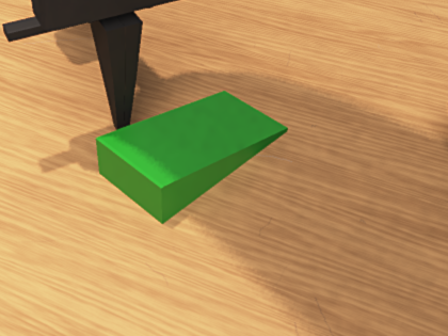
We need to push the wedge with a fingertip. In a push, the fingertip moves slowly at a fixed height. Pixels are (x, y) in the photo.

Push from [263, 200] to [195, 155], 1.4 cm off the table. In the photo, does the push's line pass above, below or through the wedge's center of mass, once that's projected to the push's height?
Through it

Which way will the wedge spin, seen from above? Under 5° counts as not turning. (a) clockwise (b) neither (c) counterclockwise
b
